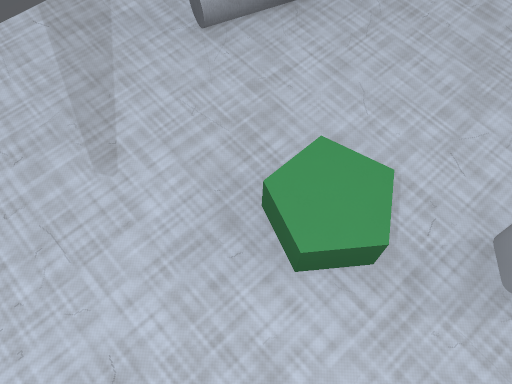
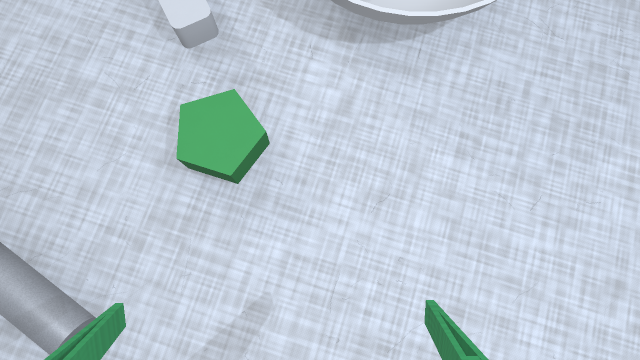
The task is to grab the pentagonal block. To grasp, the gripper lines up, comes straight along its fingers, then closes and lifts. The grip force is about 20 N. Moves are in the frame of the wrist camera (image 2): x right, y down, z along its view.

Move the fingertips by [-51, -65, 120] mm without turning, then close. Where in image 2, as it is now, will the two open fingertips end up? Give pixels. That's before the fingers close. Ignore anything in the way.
[138, 147] and [294, 147]

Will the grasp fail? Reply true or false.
false

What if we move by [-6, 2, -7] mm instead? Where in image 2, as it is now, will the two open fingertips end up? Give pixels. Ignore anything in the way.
[95, 328] and [413, 324]

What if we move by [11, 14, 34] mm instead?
[192, 320] and [428, 317]
